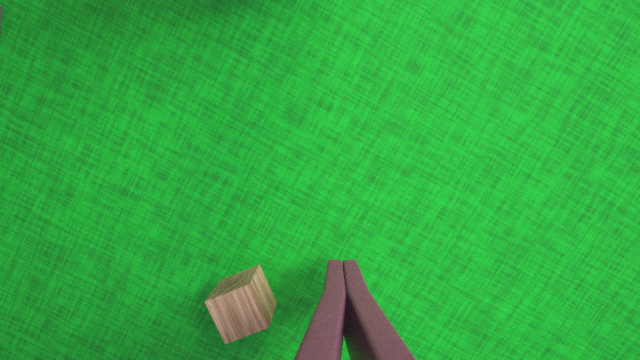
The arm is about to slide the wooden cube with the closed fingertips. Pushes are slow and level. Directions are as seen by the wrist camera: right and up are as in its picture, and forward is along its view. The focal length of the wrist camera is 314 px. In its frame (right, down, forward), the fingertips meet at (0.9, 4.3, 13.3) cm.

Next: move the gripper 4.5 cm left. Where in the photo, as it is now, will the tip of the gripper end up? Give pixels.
(235, 282)

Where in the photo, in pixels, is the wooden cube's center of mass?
(243, 301)

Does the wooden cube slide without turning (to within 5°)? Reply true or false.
false

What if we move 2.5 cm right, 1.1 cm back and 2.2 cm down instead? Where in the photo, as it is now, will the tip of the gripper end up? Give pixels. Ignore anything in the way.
(408, 347)

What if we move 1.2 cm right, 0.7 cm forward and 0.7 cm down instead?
(366, 292)
